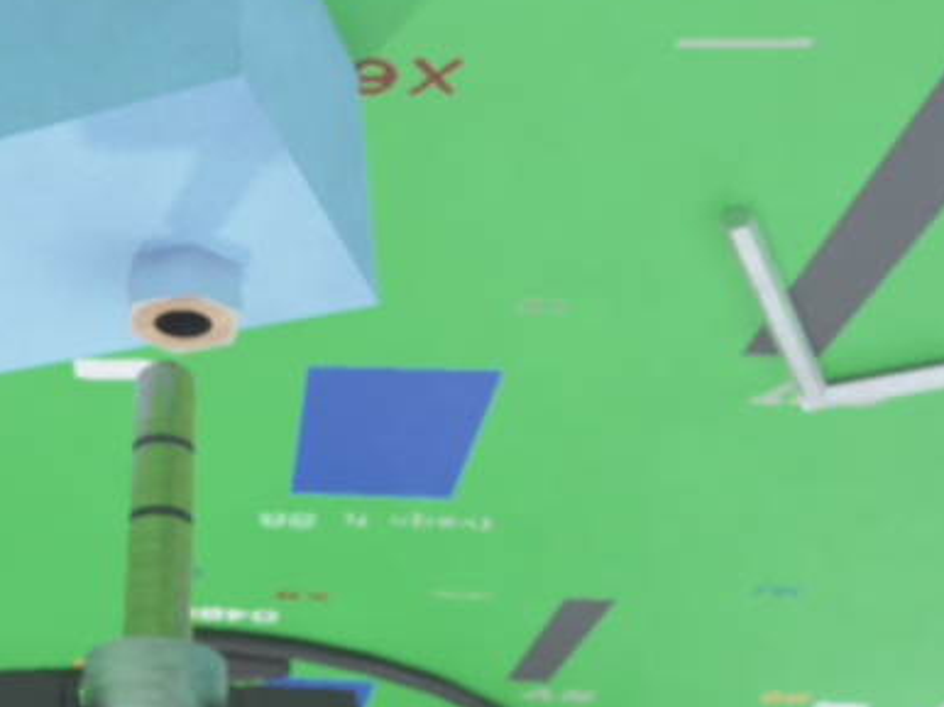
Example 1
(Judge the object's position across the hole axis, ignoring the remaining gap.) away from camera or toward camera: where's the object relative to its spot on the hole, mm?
toward camera, 4.0 mm

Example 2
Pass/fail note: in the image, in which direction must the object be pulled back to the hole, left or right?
Right

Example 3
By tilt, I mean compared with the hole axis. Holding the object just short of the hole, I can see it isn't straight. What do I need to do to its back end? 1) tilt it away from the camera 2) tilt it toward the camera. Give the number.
1
